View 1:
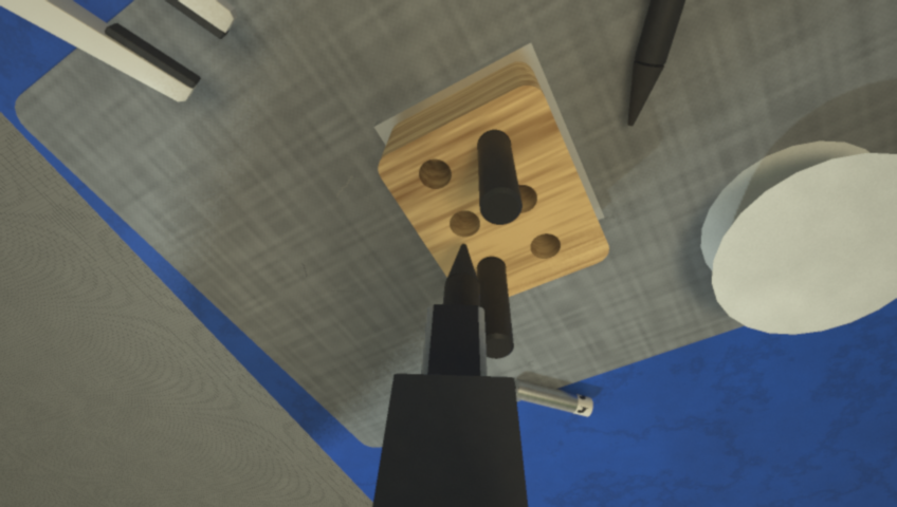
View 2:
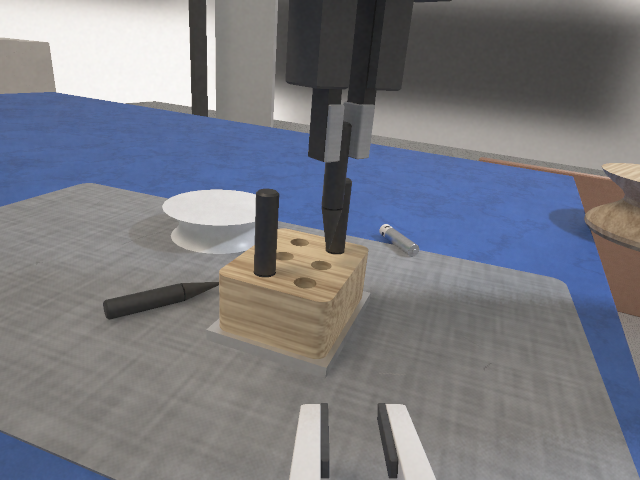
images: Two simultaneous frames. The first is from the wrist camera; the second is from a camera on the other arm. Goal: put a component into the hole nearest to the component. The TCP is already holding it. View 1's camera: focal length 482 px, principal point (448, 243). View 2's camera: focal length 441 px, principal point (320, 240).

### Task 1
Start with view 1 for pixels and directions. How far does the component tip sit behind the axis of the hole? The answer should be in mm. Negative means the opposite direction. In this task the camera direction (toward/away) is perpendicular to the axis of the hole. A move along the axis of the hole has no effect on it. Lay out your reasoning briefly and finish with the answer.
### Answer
View 1: tip at (463, 246), hole at (464, 224)
View 2: tip at (327, 248), hole at (321, 265)
Let g be the gap along the axis, d the offset away from view 1's camera, and s the offset to the right in view 1
s ≈ -0.3 mm
In view 1 it looks 7.5 mm out along the axis: 0.51 g + 0.86 d = 7.5
In view 2 it looks 9.1 mm out along the axis: 0.9 g + 0.3 d + 0.32 s = 9.1
Solving: g = 9.1 mm, d = 3.3 mm
Answer: 3.3
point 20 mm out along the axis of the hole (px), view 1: (464, 256)
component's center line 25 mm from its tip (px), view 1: (461, 291)
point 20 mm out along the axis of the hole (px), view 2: (324, 229)
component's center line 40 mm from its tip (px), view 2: (335, 172)
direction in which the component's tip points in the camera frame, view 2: [-0.08, 0.91, 0.40]
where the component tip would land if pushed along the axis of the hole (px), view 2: (326, 264)
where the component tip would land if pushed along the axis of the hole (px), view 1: (464, 232)
